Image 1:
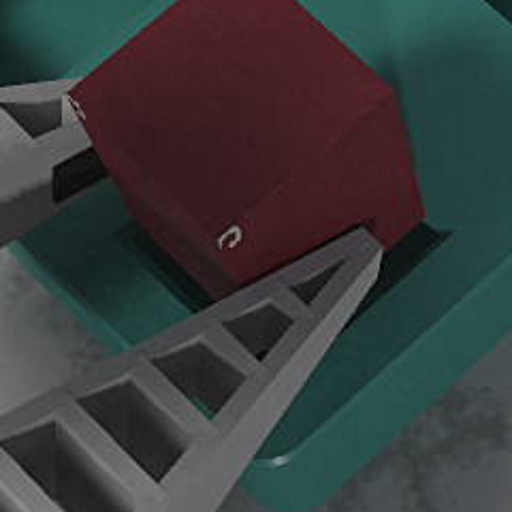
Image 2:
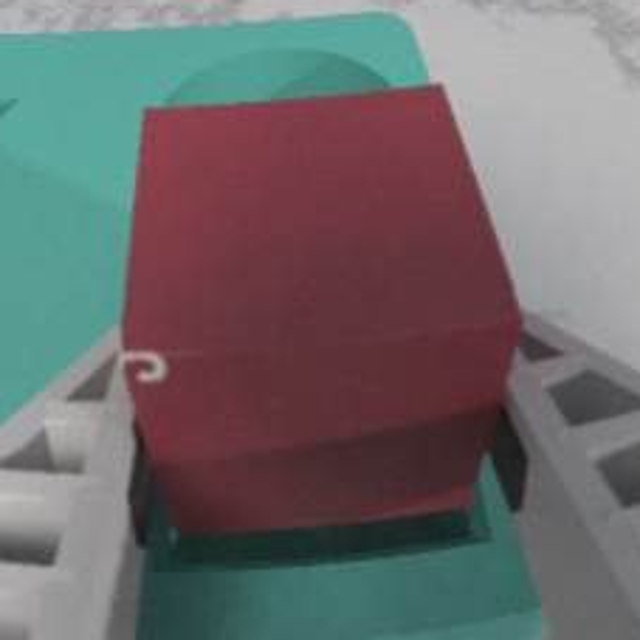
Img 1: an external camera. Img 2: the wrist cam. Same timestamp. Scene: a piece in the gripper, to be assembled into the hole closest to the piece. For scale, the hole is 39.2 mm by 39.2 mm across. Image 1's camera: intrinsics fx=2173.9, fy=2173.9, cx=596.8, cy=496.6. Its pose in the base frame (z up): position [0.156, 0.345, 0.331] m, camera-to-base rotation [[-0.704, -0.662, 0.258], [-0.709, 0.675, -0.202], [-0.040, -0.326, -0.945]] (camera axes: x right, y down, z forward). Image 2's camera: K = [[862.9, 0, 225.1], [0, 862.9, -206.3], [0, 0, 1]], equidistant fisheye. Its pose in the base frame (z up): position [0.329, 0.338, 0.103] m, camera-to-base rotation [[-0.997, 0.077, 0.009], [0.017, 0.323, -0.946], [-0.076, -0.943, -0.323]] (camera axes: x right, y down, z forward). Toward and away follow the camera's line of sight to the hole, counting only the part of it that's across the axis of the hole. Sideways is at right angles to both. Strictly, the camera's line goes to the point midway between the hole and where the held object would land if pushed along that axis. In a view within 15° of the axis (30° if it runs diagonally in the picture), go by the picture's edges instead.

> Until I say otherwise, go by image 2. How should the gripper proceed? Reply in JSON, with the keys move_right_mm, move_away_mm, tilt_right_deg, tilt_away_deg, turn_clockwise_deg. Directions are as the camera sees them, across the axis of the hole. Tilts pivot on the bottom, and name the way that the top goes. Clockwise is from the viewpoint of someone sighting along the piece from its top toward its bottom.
{"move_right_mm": -0.2, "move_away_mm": -0.3, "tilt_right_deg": 0, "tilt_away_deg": 0, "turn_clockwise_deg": 0}
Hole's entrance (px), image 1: (283, 232)
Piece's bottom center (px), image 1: (279, 218)
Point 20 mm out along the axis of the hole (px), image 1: (262, 180)
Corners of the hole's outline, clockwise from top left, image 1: (127, 234), (291, 93), (439, 231), (274, 378)
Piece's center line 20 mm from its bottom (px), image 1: (257, 163)
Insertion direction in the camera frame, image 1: [0.04, 0.33, 0.94]
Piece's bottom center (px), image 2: (312, 412)
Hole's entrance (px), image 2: (311, 432)
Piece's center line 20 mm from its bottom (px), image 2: (310, 334)
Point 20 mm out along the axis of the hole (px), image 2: (310, 360)
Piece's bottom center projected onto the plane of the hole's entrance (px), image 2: (312, 430)
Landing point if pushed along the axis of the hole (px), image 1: (285, 232)
